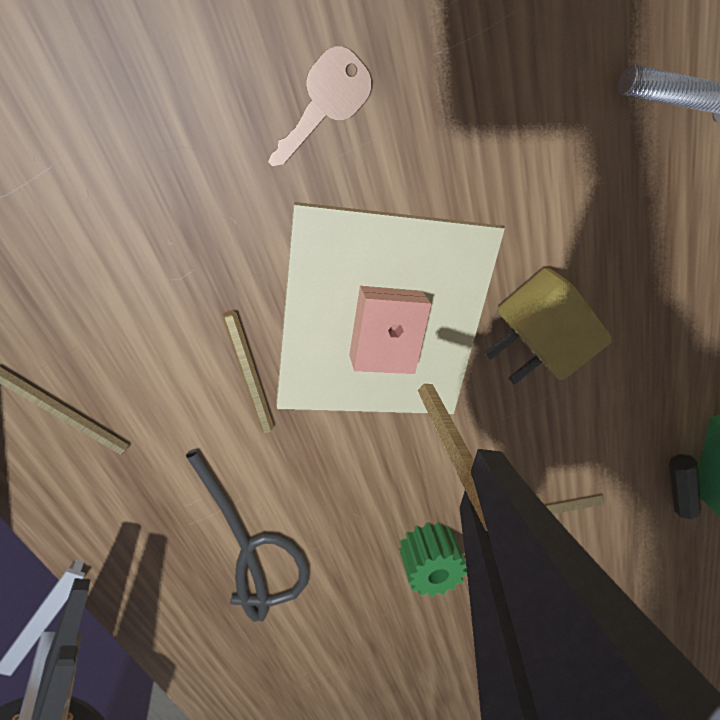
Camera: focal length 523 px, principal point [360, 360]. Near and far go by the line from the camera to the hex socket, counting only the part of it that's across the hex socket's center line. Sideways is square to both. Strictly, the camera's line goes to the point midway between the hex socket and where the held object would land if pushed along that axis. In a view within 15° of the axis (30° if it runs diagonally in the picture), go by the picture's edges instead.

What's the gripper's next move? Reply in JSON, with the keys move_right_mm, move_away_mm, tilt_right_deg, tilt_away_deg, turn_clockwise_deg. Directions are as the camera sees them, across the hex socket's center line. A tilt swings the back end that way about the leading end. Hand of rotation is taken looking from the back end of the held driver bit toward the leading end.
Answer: {"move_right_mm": -0.1, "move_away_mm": 0.0, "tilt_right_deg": 0, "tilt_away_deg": 0, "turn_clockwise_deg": 0}
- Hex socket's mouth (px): [395, 331]
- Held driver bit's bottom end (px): [426, 390]
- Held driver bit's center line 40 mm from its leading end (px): [469, 474]
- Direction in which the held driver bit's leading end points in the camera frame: [-0.16, -0.48, 0.86]
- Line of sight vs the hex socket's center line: 29 degrees
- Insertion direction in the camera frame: [-0.16, -0.48, 0.86]
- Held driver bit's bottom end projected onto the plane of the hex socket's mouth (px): [395, 330]
